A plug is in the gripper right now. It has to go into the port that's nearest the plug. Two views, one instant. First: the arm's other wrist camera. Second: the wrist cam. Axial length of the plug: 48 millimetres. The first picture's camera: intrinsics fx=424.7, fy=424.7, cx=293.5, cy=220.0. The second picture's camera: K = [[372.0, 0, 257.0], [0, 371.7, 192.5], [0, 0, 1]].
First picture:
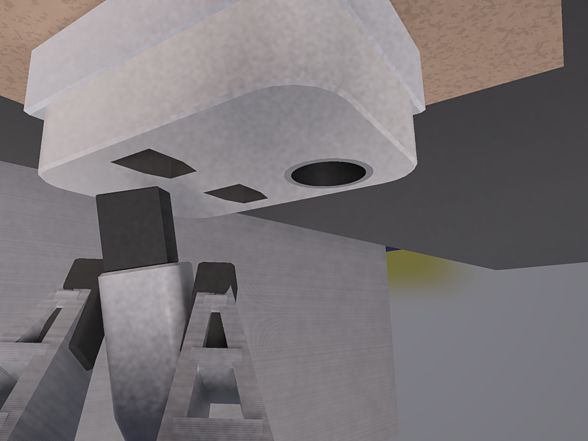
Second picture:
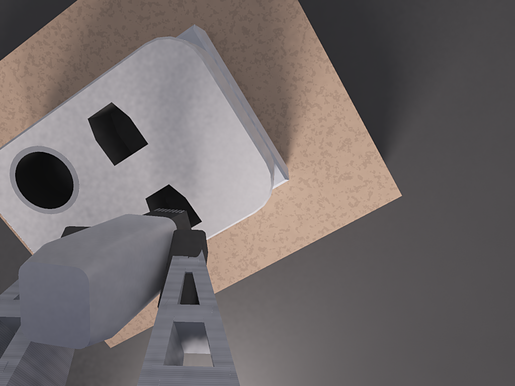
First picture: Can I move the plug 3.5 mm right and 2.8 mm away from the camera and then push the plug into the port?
Not yet. Tilt the plug's back end 10° left and 6° towards the camera, pivoting on its tip. Roll it 33° counterclockwise, as seen from its back end. Then make that move, and guide it straight in.
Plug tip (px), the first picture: (139, 195)
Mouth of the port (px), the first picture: (157, 165)
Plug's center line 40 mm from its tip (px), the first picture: (162, 387)
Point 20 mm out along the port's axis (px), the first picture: (153, 254)
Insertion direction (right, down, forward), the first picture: [-0.02, -0.97, 0.23]
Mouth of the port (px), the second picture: (171, 211)
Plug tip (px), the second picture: (172, 233)
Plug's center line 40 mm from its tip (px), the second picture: (85, 286)
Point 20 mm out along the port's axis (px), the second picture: (149, 238)
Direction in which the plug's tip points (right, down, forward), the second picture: [0.18, -0.14, 0.97]
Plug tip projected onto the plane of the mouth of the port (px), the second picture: (179, 223)
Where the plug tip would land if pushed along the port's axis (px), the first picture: (141, 159)
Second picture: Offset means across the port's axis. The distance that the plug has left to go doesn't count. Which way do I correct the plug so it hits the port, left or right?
left
